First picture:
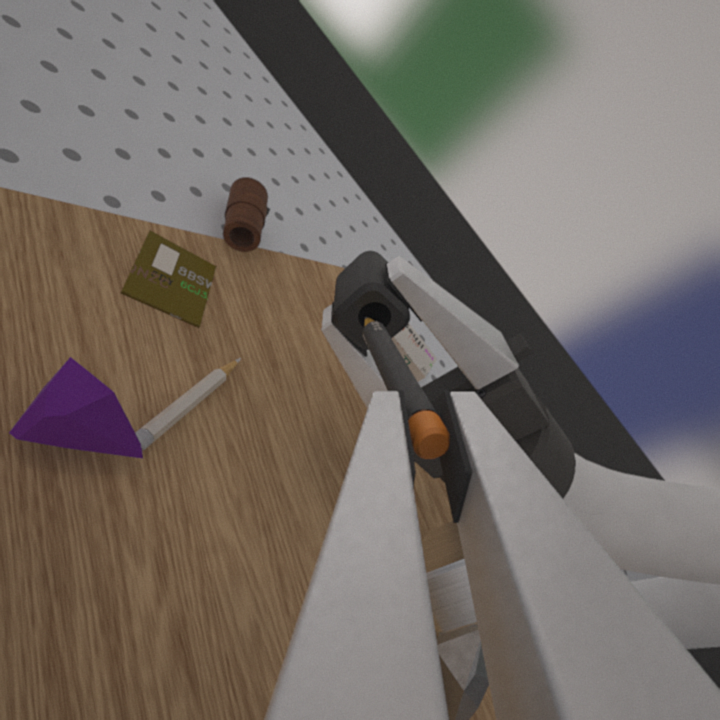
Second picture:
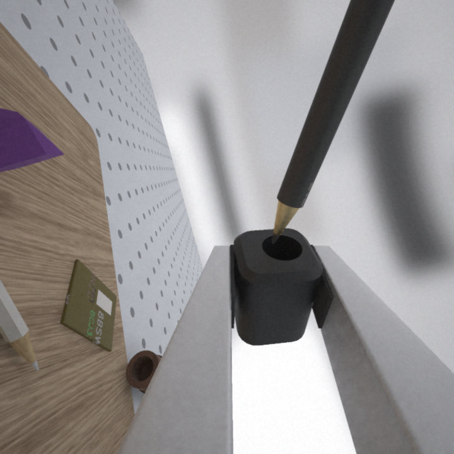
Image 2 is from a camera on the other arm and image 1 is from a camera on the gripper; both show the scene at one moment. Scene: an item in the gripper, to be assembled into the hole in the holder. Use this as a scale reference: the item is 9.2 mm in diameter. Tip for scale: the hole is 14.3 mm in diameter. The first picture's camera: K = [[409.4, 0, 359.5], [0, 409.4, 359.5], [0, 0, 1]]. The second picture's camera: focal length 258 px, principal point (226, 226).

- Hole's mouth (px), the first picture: (374, 316)
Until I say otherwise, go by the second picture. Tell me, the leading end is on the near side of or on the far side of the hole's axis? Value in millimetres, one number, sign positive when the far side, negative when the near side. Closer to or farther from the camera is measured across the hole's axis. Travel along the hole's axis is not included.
1.3
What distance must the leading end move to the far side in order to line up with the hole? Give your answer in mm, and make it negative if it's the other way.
-1.3
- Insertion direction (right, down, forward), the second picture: [0.00, 0.82, 0.58]
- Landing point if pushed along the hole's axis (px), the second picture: (272, 243)
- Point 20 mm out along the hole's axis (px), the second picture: (289, 197)
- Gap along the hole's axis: 0.3 mm
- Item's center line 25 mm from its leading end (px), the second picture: (298, 180)
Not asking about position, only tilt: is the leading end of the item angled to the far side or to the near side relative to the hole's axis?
Near side
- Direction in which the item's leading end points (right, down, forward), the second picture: [-0.23, 0.82, 0.52]
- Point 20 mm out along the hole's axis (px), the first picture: (376, 342)
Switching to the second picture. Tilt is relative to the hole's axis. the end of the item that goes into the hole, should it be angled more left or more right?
right
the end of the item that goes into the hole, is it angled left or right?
left
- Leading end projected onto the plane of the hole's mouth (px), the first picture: (366, 317)
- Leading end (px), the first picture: (366, 317)
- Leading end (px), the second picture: (272, 242)
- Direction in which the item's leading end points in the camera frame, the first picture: [-0.16, -0.42, 0.89]
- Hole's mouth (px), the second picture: (282, 247)
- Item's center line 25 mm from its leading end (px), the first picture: (377, 339)
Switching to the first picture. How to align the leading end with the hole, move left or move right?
Right
